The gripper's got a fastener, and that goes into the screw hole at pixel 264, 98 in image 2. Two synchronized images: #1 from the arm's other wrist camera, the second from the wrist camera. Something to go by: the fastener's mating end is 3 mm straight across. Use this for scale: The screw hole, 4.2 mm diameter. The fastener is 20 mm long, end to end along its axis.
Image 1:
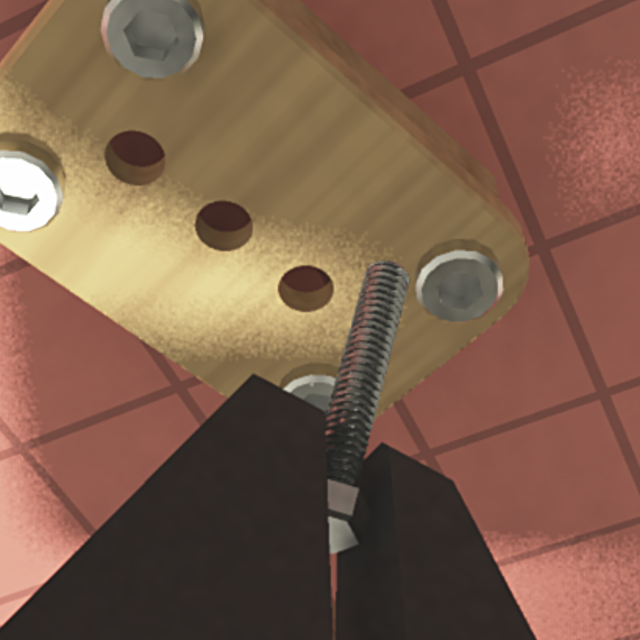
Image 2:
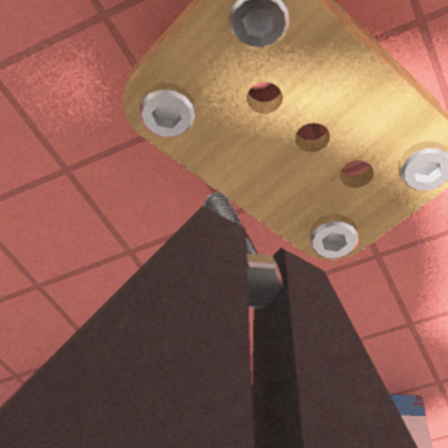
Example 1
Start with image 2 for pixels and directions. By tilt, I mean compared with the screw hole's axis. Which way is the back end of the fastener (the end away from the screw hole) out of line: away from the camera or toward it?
Toward it

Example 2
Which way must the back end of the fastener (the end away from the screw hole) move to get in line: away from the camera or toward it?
Away from the camera

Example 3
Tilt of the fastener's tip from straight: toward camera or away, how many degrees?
Away, 15°

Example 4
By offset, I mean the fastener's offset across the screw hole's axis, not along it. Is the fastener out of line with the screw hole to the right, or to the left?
left

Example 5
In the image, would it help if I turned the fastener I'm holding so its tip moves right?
Yes

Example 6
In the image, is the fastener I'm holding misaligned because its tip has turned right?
No

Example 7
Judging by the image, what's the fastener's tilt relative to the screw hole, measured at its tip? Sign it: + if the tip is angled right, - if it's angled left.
-13°

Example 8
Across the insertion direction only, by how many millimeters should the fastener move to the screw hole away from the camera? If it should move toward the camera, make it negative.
-7.9 mm

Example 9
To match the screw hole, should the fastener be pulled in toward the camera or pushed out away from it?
Pulled in

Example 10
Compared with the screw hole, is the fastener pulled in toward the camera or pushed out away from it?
Pushed out
